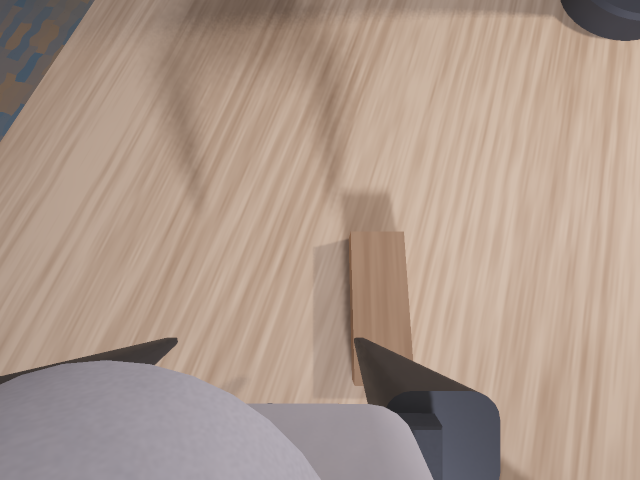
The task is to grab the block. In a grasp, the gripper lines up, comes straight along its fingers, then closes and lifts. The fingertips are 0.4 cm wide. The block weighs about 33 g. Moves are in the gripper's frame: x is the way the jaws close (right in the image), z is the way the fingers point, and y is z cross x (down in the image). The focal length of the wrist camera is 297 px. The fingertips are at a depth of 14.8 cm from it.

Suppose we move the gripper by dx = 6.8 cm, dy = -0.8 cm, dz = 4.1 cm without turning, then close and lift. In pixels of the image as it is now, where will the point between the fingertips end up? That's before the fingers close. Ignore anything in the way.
(386, 305)

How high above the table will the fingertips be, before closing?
0.8 cm

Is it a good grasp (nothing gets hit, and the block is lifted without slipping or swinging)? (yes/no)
yes
